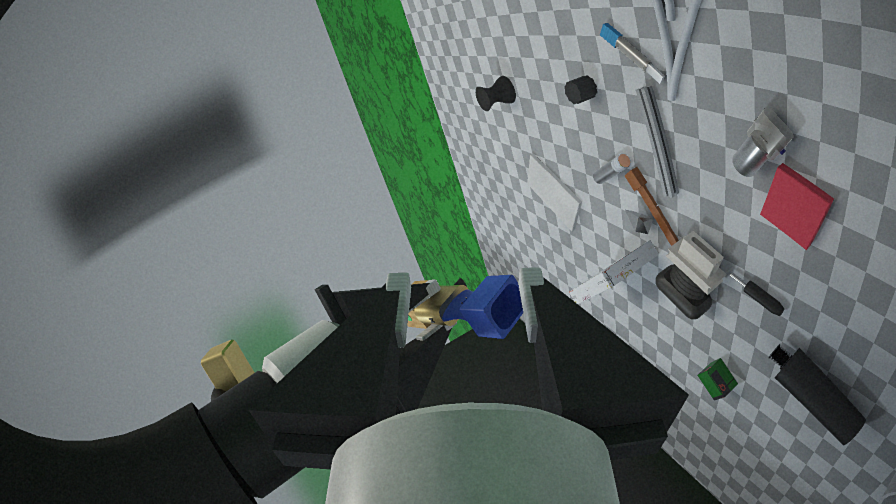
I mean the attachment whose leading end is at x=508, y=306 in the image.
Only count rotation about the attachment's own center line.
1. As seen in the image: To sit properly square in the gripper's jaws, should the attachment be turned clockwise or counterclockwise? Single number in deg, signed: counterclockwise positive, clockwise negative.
-11
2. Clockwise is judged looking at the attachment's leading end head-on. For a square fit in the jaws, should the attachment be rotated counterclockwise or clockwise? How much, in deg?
11° clockwise
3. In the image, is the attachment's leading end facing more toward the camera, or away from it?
Toward
